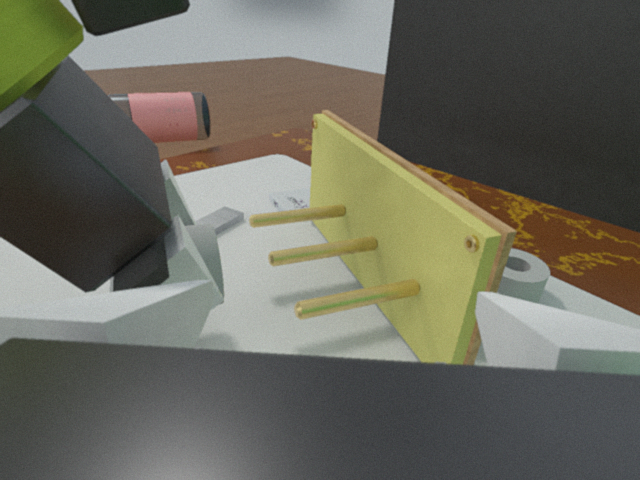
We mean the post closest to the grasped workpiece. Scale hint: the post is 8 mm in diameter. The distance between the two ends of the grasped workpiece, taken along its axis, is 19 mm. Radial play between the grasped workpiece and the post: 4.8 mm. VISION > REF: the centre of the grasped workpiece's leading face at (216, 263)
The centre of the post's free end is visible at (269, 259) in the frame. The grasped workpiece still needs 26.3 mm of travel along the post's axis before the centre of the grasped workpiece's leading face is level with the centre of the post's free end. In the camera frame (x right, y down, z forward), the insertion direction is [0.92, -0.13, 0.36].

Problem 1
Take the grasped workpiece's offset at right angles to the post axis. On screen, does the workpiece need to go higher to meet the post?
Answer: No

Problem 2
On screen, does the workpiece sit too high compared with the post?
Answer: Yes

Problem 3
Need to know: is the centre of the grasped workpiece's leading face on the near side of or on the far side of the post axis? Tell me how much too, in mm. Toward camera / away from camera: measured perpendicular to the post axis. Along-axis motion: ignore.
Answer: Can't tell exactly from this view: somewhere between 10.0 mm to the near side and 0.0 mm. I'd look again from closer, or from another side.

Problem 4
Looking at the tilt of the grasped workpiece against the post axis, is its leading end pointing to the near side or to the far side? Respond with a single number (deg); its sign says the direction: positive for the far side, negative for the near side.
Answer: 0.0

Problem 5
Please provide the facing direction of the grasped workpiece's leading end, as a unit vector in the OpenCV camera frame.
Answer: [0.92, -0.13, 0.36]

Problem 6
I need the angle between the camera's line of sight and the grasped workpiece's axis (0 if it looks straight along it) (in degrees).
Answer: 84.1°

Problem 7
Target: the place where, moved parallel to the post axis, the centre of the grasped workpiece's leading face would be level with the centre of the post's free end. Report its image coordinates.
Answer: (269, 255)
